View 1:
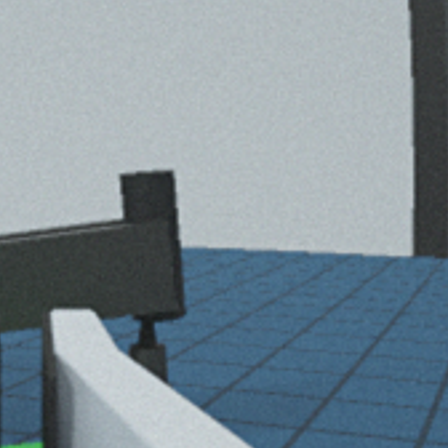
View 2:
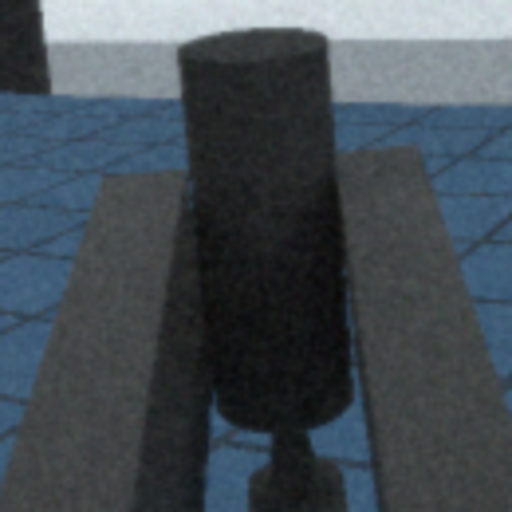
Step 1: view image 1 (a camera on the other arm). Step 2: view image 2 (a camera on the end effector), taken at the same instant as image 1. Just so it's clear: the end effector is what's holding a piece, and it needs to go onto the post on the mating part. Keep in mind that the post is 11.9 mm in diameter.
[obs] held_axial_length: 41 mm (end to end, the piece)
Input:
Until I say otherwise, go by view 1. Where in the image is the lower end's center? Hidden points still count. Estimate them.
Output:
(159, 316)
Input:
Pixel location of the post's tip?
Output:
(147, 319)
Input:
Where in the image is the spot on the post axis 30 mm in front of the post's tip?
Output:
(145, 214)
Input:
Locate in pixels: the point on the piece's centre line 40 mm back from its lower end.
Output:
(147, 176)
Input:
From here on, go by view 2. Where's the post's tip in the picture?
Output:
(287, 419)
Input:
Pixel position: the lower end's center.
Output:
(285, 401)
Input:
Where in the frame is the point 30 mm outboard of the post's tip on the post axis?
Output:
(258, 157)
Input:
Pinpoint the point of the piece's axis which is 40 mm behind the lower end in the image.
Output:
(253, 56)
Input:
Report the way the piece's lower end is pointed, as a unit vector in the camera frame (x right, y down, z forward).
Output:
[0.07, 0.98, 0.16]
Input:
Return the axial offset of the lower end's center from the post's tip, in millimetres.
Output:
0.6 mm
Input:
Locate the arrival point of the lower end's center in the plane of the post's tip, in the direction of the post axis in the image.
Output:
(285, 406)
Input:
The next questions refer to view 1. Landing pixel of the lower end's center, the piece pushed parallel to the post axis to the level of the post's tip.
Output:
(159, 319)
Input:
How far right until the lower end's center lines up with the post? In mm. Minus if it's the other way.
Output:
-3.4
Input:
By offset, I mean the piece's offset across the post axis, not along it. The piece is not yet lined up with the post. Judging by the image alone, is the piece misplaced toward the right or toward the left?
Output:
Toward the right
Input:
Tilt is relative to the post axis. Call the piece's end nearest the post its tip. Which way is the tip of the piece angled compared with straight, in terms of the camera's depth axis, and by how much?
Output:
Away from the camera, 2°
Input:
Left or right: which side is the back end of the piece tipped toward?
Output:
Left
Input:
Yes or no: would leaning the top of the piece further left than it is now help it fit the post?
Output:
no
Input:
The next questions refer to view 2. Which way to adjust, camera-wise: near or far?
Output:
Near.
